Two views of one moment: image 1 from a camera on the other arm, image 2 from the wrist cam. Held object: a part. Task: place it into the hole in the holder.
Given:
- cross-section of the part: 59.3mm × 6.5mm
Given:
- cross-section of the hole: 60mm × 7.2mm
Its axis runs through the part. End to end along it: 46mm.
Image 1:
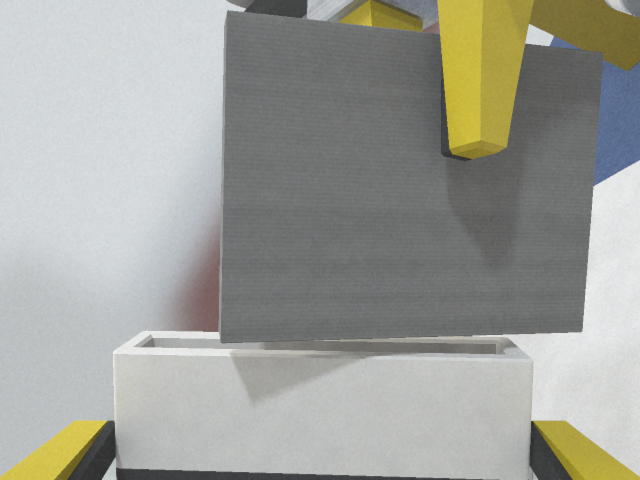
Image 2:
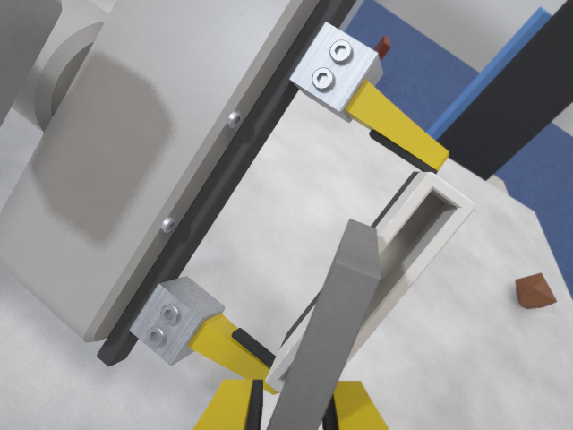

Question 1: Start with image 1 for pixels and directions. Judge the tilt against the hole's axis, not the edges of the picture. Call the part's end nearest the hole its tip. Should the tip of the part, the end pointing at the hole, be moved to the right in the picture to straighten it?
Yes
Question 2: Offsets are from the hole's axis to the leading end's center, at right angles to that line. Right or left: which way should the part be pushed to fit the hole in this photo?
It should be pushed to the left.
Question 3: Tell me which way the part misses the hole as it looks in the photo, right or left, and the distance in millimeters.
Right, 14.2 millimeters
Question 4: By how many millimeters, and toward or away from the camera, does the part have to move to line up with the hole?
3.0 mm away from the camera.
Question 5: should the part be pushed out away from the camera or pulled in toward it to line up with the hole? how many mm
pushed out away from the camera, 3.0 mm
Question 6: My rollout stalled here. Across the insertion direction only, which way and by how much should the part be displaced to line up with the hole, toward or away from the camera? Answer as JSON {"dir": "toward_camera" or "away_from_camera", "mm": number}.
{"dir": "away_from_camera", "mm": 3.0}
